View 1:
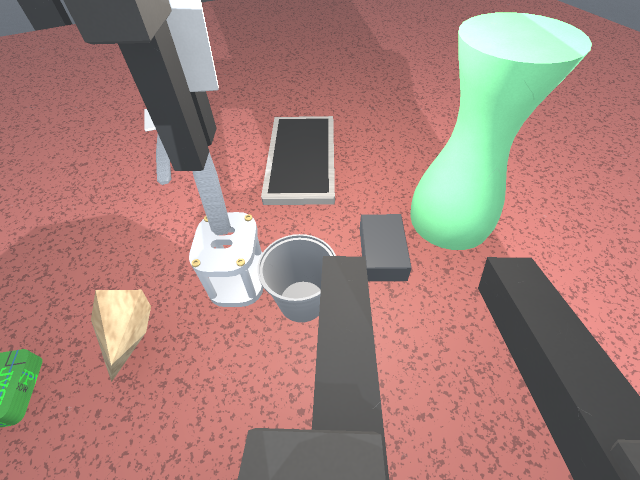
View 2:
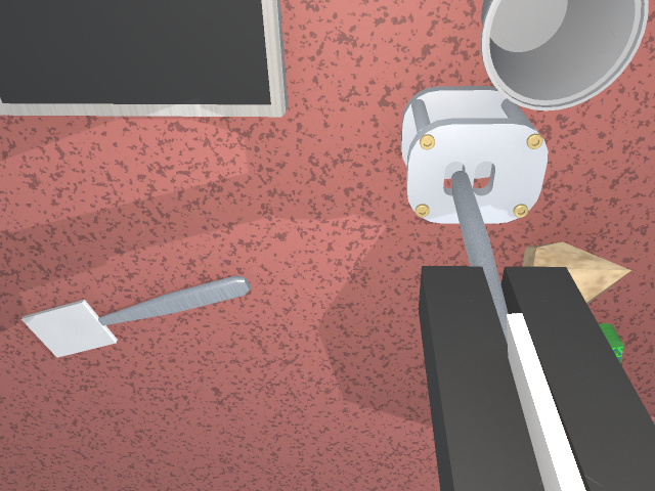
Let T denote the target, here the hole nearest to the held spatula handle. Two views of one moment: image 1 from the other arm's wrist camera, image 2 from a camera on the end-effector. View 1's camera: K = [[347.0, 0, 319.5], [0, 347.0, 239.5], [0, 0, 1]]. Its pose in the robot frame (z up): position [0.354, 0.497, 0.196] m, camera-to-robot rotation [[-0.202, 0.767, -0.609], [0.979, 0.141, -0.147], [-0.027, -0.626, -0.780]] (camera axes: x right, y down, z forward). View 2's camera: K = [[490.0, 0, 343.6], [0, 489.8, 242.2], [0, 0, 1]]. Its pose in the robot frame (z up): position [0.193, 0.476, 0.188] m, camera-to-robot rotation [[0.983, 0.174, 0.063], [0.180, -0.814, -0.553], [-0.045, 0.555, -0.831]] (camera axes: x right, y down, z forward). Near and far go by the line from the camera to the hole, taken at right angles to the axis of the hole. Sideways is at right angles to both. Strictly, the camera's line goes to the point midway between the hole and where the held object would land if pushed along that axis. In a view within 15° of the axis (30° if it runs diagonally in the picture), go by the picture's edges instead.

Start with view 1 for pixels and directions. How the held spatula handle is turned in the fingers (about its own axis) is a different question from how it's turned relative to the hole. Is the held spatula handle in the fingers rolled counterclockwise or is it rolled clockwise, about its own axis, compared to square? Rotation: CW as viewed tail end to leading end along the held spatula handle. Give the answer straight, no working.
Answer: counterclockwise

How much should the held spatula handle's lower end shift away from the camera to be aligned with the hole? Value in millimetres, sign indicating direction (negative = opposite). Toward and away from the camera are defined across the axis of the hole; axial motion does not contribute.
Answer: 1

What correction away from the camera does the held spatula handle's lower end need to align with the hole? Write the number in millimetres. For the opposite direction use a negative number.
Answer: 1

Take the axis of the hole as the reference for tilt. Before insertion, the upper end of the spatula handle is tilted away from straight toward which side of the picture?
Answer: Right

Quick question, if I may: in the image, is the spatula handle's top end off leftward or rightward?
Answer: It is off 3° rightward.

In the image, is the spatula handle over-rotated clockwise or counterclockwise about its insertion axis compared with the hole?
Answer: counterclockwise

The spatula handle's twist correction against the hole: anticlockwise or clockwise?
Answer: The twist correction is clockwise.

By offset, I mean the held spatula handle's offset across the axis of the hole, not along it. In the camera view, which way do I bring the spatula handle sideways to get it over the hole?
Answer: To the right

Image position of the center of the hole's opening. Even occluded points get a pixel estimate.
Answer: (224, 231)

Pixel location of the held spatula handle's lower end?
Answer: (222, 232)

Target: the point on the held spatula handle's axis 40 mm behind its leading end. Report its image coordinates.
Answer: (206, 179)

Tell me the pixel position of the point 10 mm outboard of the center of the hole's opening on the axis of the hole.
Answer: (220, 219)

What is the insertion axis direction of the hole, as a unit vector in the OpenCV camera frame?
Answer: [0.03, 0.63, 0.78]

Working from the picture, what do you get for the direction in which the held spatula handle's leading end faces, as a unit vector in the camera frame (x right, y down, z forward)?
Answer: [-0.02, 0.65, 0.76]

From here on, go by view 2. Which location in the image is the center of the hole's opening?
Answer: (454, 179)

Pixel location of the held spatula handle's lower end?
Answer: (459, 181)

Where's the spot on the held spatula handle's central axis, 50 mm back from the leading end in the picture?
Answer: (483, 266)

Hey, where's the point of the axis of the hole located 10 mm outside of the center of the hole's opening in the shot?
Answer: (458, 193)

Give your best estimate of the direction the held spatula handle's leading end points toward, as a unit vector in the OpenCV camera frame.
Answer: [0.08, -0.52, 0.85]

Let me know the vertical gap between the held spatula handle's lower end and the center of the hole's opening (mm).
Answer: 0 mm

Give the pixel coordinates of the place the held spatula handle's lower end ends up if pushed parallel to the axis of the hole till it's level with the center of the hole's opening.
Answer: (458, 181)

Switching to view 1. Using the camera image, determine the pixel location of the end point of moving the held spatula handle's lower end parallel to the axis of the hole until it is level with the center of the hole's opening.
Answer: (222, 233)

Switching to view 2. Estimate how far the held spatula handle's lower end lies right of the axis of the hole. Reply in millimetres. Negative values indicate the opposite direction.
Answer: 1

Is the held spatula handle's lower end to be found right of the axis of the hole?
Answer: yes
